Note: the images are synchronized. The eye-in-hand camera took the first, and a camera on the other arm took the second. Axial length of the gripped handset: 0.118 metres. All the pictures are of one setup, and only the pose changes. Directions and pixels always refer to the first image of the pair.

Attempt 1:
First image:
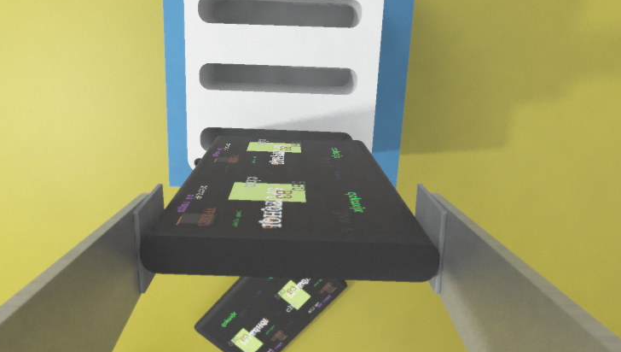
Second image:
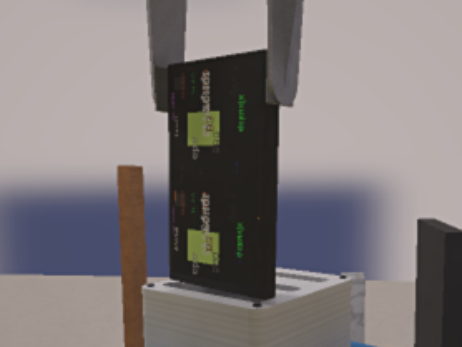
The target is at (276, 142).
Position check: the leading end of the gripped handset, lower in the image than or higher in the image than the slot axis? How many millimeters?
Lower, 2.2 mm

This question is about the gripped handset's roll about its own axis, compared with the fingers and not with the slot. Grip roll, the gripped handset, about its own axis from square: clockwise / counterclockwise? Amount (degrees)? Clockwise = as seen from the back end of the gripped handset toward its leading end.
Clockwise, 2.1°
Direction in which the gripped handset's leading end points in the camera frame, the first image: [0.00, -0.26, 0.96]

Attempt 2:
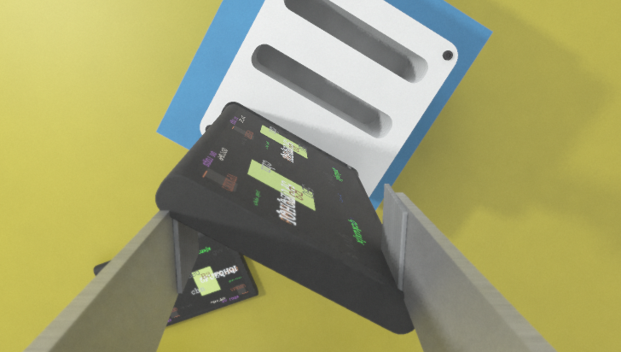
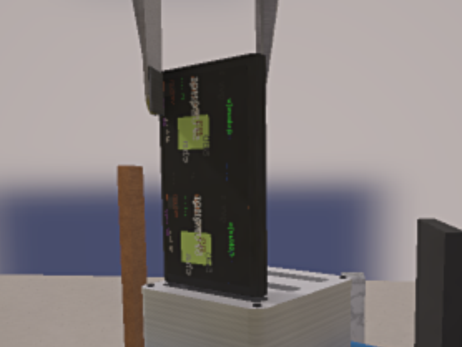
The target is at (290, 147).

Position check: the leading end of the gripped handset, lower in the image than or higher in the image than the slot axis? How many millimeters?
0.0 mm

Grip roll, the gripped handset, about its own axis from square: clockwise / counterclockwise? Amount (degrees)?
Clockwise, 29.9°
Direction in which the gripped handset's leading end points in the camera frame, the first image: [0.00, -0.26, 0.96]

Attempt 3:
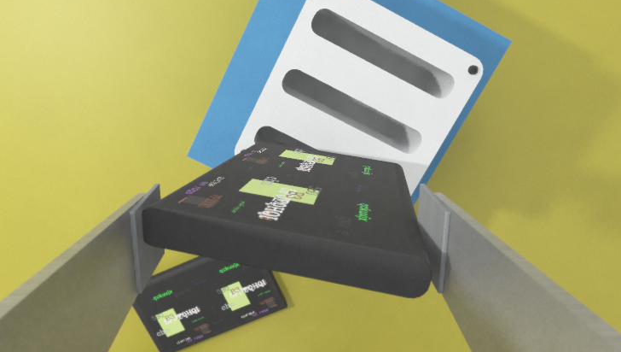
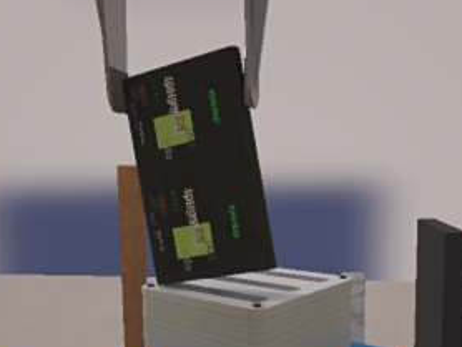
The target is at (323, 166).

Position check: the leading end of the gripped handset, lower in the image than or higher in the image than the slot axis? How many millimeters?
Higher, 3.9 mm

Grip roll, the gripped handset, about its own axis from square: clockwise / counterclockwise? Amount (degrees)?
Clockwise, 7.9°
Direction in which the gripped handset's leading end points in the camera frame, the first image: [0.17, -0.19, 0.97]

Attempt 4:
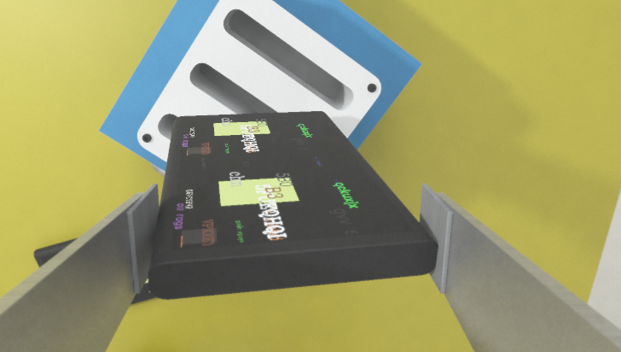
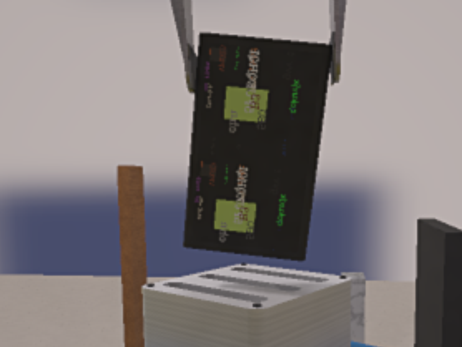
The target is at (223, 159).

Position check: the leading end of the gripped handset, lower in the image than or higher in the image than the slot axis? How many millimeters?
Higher, 22.3 mm

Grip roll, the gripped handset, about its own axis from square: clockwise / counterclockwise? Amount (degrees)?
Clockwise, 0.6°
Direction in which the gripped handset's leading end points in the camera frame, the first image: [-0.17, -0.38, 0.91]
